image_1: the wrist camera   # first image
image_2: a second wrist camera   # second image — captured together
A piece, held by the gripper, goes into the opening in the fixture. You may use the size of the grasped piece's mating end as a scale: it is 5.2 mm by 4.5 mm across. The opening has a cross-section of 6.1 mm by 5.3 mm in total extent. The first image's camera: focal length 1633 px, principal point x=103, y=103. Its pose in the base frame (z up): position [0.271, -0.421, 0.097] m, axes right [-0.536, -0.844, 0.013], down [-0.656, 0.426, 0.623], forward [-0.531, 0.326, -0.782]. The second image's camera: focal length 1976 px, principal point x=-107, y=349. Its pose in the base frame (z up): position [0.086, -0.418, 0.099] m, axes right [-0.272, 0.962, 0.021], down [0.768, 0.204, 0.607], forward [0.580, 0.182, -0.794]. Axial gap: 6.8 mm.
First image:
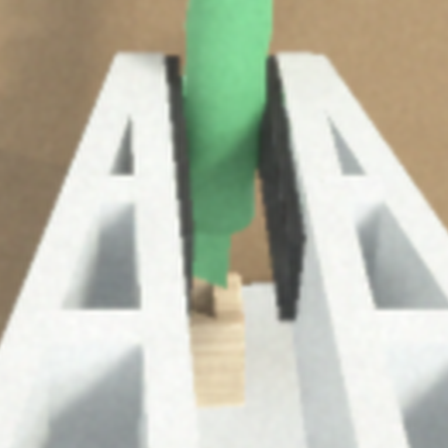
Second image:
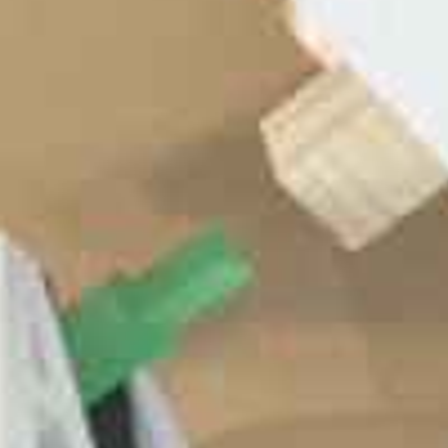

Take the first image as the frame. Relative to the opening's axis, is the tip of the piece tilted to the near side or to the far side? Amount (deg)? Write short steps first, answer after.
If it were straight, the piece would be seen about 45° from end-on
It's seen about 46° from end-on
Its tail end leans 46 - 45 = 1° to the far side, so its tip points to the near side
Answer: near side, 1 deg
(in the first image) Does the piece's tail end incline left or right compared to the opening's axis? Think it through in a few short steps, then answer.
Tip at x=210, y=272
30 mm back along its center line: x=227, y=41
If it were straight, that would be at x=207, y=43
The difference has a component of 20.3 px right
At about 10.68 px/mm, that's 20.3 / 10.68 = 1.9 mm
Its tail end leans asin(1.9 / 30) = 4° that way, so its tip points left
Answer: right
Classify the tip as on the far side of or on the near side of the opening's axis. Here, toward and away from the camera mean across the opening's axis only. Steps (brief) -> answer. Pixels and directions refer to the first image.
The first image: tip at x=210, y=272, opening at x=198, y=300
The second image: tip at x=232, y=250, opening at x=305, y=187
Let g be the gap along the axis, d the offset away from the first image's camera, and s the offset to the right in the first image
s ≈ 1.4 mm
In the first image it looks 2.8 mm out along the axis: 0.7 g + 0.71 d = 2.8
In the second image it looks 7.3 mm out along the axis: 0.98 g - 0.17 d + 0.13 s = 7.3
Solving: g = 6.8 mm, d = -2.7 mm
Answer: near side
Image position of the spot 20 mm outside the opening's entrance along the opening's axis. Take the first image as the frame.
x=195, y=161
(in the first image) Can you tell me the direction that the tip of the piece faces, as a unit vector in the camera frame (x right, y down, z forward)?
[-0.01, 0.79, 0.61]
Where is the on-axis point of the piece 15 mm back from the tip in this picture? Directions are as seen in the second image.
x=78, y=352
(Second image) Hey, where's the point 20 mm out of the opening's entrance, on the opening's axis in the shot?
x=109, y=335
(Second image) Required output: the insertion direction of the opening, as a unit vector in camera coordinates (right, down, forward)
[0.71, -0.57, -0.42]
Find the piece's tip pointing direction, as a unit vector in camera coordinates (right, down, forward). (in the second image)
[0.75, -0.52, -0.40]
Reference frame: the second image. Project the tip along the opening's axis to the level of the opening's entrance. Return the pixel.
x=302, y=198
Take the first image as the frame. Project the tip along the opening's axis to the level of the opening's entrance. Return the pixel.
x=211, y=318
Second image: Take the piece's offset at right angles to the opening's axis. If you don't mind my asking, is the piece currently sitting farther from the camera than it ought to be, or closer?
closer
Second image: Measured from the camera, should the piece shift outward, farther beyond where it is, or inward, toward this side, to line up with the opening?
Outward
